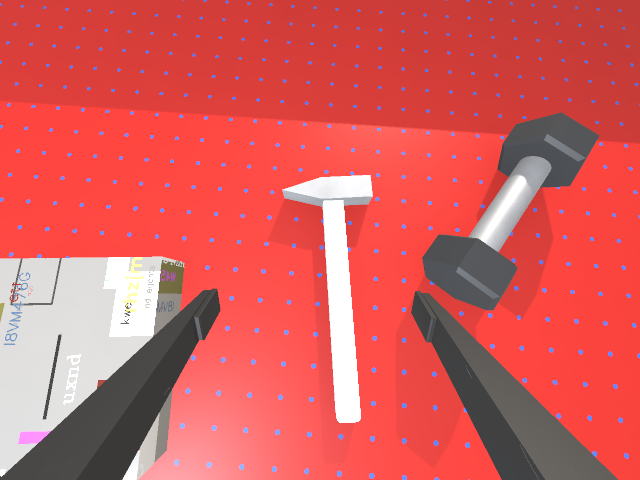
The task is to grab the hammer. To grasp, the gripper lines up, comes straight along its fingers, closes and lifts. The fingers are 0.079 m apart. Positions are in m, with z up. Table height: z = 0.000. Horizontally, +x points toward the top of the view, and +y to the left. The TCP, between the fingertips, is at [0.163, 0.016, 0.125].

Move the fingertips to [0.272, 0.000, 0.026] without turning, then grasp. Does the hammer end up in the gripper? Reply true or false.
false

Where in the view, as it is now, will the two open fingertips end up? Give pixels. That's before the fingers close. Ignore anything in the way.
[289, 169] and [380, 170]

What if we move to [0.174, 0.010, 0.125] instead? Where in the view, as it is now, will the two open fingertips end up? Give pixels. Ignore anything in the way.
[236, 271] and [424, 273]

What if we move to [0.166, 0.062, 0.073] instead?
[173, 293] and [305, 295]

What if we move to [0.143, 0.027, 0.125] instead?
[189, 352] and [390, 354]

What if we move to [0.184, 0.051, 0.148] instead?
[97, 236] and [332, 240]

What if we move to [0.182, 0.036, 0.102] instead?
[199, 259] and [355, 261]

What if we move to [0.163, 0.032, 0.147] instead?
[147, 299] and [390, 302]

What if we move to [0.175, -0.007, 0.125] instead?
[277, 269] and [464, 272]

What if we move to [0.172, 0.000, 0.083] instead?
[276, 282] and [414, 284]
